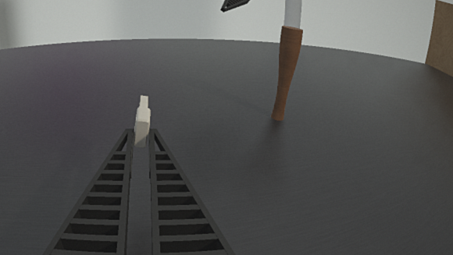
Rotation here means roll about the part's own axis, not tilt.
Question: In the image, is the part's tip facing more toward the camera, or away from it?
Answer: away

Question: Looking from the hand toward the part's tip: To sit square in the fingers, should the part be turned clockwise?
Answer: no
